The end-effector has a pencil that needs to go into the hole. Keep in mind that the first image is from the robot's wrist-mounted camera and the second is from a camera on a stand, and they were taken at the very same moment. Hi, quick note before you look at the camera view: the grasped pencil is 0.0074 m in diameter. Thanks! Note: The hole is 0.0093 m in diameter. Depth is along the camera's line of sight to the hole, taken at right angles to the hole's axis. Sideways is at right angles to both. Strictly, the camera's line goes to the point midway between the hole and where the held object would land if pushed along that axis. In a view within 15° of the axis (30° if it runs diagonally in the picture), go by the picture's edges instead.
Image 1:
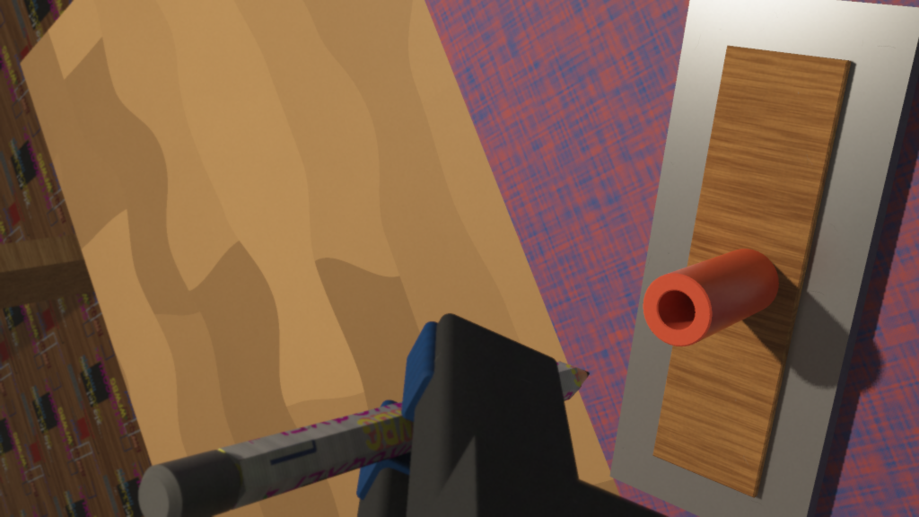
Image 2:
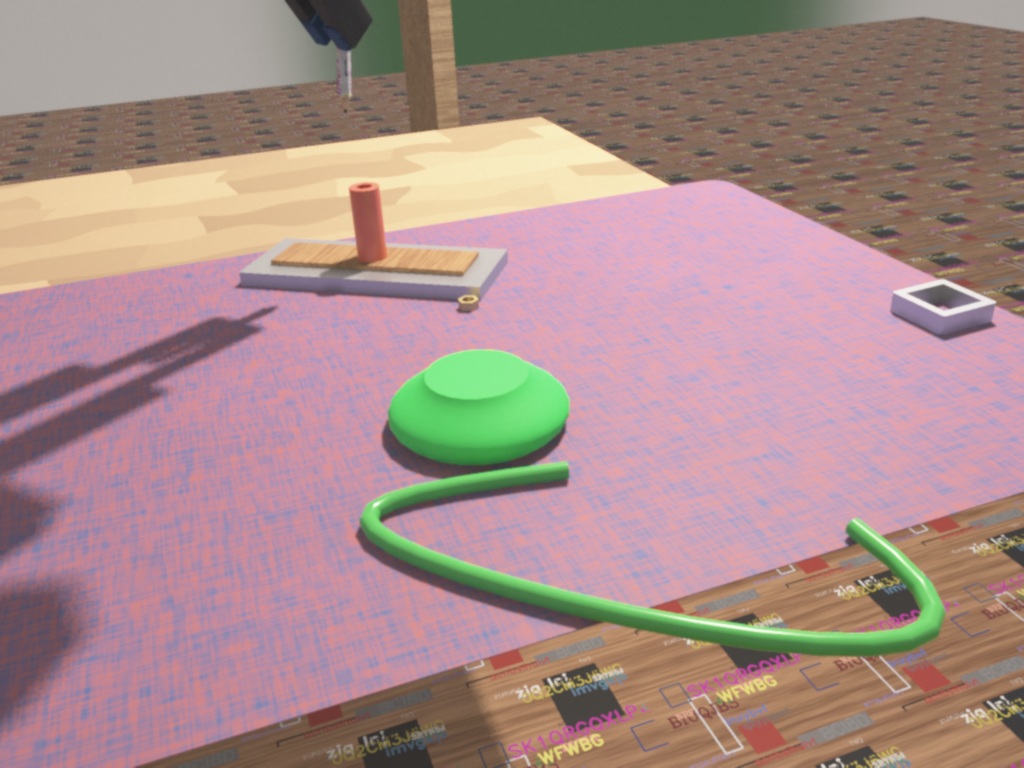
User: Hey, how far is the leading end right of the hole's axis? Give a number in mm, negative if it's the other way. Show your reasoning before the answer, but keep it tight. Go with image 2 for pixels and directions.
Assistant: Leading end at (345,113), hole at (363,186)
Gap along the axis ≈ 40.5 mm
Pushed straight in, it lands at (354,186)
Its miss has a component of 8.9 px left
Scale that way ≈ 1.8 px/mm
Offset = 8.9 / 1.8 = 4.9 mm
Answer: -4.9
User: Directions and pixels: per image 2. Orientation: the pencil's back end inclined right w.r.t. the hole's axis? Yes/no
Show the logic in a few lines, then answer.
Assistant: Leading end at (345,113)
20 mm back along its center line: (344,75)
If it were straight, that would be at (340,74)
The difference has a component of 3.6 px right
At about 1.91 px/mm, that's 3.6 / 1.91 = 1.9 mm
Its back end leans asin(1.9 / 20) = 5° that way, so its leading end points left
Answer: Yes
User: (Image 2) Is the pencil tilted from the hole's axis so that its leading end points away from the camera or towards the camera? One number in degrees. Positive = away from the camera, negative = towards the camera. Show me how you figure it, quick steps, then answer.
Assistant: If it were straight, the pencil would be seen about 78° from end-on
It's seen about 74° from end-on
Its back end leans 78 - 74 = 4° towards the camera, so its leading end points away from the camera
Answer: 4
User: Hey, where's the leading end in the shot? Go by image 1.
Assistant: (587,373)
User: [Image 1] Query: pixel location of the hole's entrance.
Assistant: (675,310)
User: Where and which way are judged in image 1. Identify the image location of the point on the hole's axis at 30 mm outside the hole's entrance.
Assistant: (611,337)
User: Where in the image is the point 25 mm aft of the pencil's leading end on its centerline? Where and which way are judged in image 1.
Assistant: (520,393)
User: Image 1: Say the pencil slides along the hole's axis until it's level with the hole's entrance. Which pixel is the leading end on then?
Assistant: (678,331)
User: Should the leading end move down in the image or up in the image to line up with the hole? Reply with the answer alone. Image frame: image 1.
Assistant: Up
